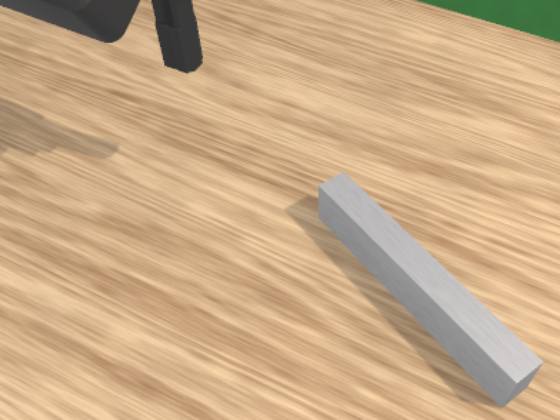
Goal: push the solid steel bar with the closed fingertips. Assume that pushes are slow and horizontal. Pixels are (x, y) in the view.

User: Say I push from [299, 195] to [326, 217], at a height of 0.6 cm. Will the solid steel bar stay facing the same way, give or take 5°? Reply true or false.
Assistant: true
